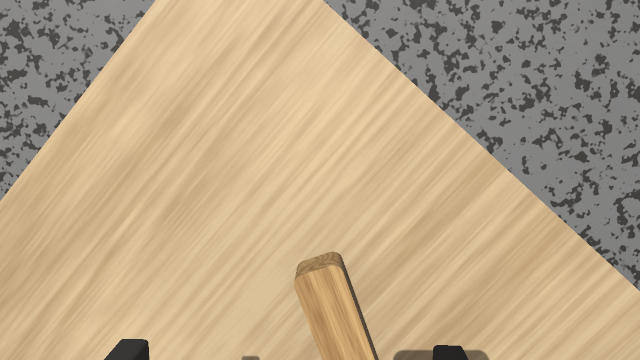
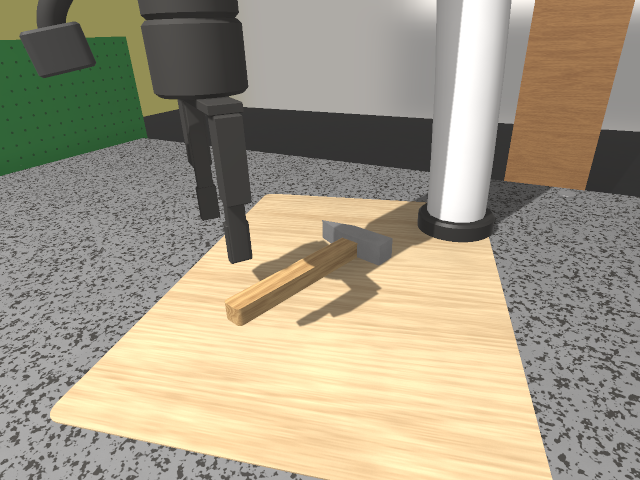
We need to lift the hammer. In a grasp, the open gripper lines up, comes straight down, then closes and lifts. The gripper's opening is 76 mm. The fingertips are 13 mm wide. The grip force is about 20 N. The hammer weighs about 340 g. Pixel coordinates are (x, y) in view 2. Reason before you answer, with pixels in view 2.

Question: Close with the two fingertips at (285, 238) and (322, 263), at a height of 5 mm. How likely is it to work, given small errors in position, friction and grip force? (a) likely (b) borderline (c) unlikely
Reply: Way in: a finger hits the hammer at (331, 253).
Answer: c
